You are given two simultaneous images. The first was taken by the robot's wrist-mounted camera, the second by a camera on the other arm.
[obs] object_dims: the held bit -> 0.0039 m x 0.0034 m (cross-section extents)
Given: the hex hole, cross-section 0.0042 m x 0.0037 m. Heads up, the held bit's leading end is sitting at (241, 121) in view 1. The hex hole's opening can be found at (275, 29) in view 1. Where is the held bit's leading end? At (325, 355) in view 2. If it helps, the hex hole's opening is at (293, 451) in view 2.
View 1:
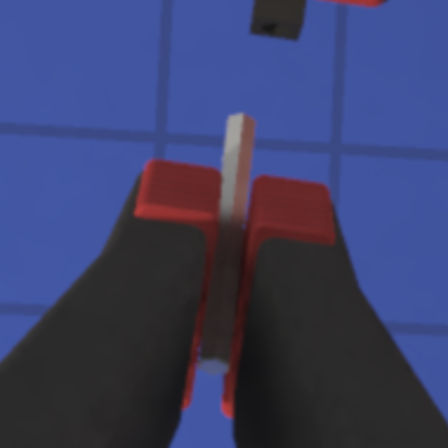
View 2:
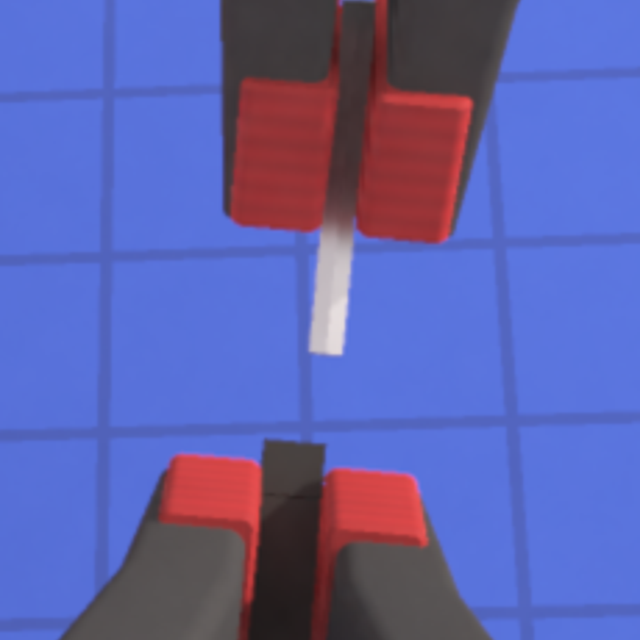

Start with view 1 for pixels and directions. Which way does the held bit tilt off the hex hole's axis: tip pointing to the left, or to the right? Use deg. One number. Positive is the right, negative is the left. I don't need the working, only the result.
-1.3
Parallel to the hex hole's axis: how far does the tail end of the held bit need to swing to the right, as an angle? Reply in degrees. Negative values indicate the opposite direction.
-1.3
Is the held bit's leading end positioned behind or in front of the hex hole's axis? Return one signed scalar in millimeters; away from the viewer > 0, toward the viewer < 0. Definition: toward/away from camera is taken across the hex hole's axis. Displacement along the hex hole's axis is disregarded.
2
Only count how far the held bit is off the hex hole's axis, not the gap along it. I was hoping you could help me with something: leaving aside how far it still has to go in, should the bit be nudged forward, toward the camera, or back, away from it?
forward
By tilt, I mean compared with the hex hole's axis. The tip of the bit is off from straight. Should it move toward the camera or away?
toward
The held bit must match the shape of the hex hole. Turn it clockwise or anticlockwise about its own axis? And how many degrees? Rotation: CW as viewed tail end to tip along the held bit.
Hard to tell from this view: probably between 24.0 degrees clockwise and 11.0 degrees anticlockwise. A closer look or another angle would help.
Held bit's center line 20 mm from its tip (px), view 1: (226, 253)
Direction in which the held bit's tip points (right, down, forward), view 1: [0.11, -0.82, 0.56]
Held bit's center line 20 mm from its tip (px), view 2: (344, 159)
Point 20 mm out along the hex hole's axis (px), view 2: (308, 270)
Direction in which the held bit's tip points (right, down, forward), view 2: [-0.08, 0.98, 0.20]
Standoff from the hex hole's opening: 12 mm
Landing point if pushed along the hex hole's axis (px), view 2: (316, 461)
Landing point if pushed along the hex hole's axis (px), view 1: (254, 32)
